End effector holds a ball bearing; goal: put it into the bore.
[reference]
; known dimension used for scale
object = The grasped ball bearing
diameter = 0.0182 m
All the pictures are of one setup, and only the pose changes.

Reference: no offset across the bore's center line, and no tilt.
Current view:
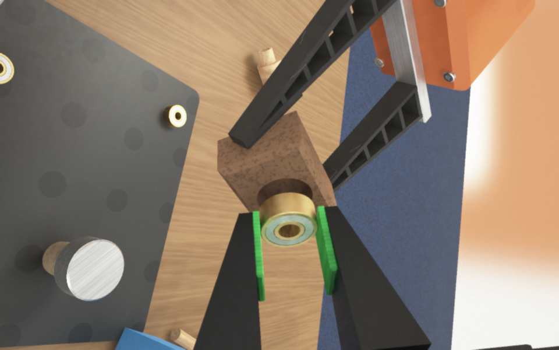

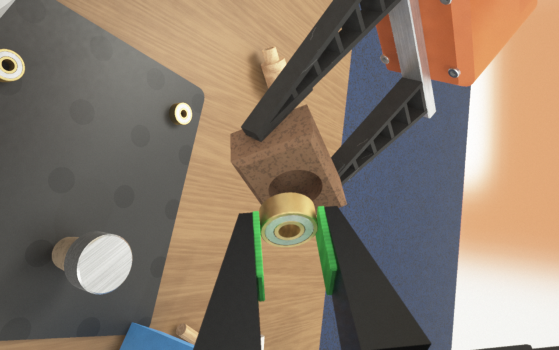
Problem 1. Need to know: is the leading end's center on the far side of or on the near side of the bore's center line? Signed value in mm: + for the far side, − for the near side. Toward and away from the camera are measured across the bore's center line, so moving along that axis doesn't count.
-1.5

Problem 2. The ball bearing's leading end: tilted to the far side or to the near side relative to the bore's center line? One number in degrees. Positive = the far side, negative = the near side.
0

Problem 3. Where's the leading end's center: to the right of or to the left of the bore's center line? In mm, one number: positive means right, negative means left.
-4.0

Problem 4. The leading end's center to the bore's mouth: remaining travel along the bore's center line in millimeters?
10.4 mm

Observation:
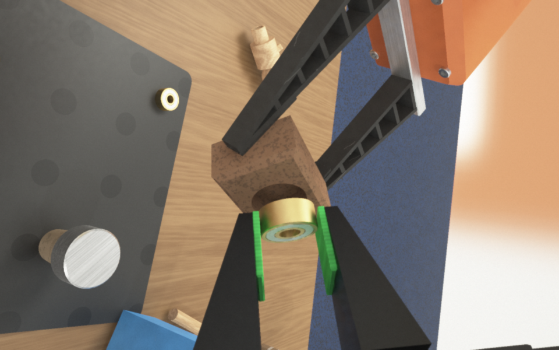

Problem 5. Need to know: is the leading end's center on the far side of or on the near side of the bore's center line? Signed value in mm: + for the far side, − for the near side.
-3.0

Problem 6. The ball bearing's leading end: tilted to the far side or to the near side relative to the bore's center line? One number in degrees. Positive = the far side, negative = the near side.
-13

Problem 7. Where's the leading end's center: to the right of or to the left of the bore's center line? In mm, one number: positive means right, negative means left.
1.8

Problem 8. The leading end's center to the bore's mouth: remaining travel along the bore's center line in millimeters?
6.1 mm

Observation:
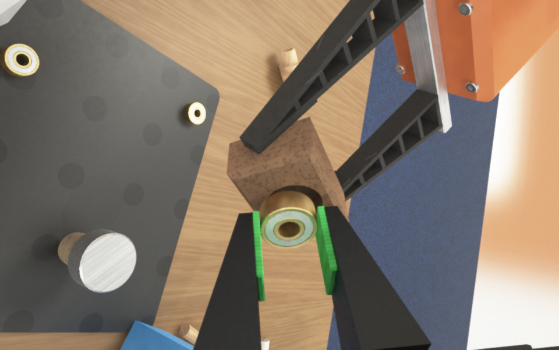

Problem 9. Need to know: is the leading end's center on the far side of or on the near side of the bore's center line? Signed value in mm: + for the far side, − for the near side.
0.4

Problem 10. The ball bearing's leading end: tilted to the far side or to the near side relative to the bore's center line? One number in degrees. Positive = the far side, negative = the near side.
8

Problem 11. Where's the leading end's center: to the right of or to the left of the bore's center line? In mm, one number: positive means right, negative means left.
-2.5

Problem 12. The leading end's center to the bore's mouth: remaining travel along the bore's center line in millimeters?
2.8 mm

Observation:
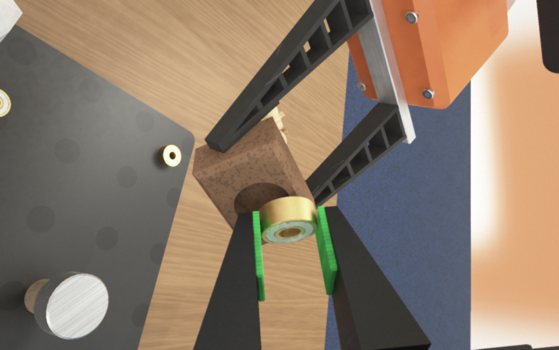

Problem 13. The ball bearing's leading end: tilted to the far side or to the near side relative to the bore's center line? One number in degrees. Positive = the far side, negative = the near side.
-21

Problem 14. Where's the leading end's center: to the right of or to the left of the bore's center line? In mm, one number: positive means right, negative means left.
7.4

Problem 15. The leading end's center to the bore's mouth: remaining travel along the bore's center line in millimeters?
3.4 mm

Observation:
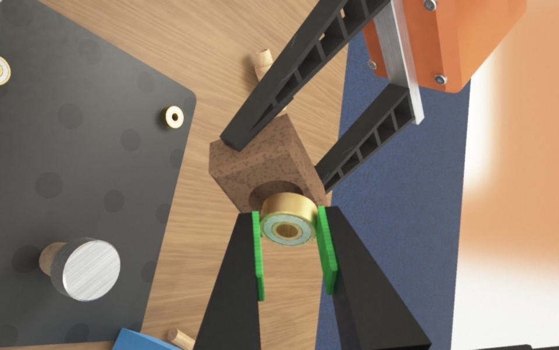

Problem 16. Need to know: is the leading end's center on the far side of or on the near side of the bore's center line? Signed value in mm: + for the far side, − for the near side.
-1.1

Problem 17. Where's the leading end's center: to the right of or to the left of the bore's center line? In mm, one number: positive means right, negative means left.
4.0

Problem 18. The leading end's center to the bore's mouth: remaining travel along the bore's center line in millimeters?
6.8 mm
